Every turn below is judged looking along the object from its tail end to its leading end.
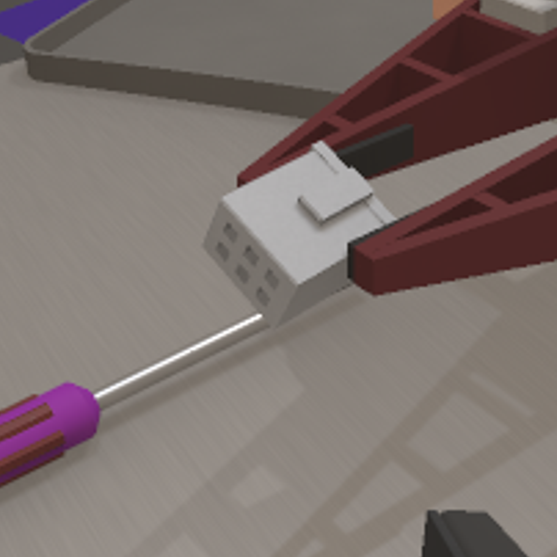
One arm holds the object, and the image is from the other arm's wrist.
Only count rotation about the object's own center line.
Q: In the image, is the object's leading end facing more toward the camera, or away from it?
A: toward

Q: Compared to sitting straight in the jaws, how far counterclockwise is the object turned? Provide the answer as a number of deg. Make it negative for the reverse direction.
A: +28
